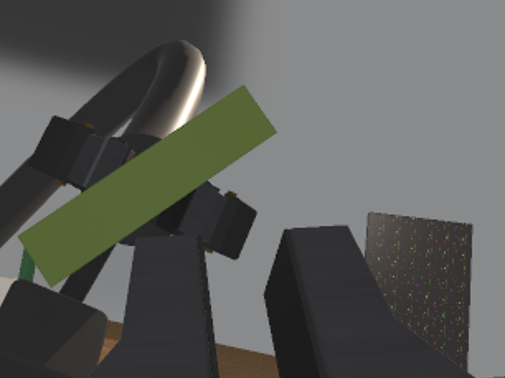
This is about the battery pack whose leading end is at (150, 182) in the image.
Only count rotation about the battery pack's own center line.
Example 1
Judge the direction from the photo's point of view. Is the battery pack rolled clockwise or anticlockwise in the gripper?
Clockwise
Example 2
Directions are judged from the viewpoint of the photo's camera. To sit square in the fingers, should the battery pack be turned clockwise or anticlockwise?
Anticlockwise
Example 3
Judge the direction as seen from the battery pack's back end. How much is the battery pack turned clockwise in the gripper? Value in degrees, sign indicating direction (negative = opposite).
-31
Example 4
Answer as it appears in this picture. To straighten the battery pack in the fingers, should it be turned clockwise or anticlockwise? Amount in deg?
31° anticlockwise
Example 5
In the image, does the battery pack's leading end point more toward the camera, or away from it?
Toward
